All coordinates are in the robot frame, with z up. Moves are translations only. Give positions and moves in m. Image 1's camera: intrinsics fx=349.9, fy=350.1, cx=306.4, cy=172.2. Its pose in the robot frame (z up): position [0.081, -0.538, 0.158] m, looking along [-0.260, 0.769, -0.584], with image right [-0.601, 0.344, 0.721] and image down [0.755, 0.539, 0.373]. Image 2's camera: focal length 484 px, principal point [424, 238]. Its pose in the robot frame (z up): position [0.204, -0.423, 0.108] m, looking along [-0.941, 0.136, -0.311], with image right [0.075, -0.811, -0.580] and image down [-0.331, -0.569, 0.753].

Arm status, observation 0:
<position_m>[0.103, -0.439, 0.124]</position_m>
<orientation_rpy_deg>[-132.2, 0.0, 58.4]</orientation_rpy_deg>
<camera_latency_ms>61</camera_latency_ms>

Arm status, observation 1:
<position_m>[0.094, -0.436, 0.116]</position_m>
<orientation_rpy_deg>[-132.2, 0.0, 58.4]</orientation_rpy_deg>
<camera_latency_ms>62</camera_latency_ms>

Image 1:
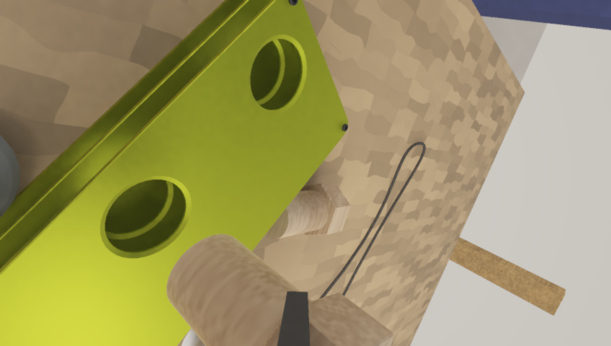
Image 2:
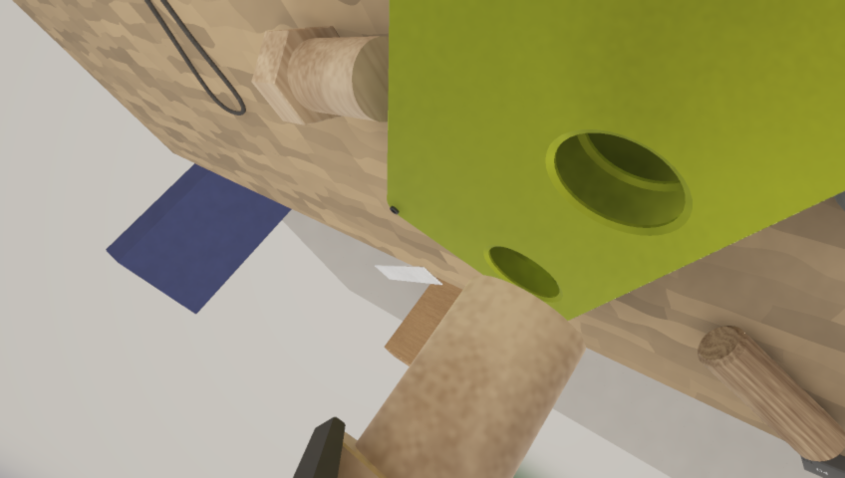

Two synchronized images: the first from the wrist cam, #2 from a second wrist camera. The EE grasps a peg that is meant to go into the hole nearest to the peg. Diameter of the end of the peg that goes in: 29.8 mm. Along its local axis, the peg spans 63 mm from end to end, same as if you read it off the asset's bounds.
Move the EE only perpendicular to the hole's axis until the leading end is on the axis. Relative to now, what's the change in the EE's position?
[0.000, -0.001, 0.000]
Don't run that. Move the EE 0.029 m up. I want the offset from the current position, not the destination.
[0.000, 0.000, 0.029]
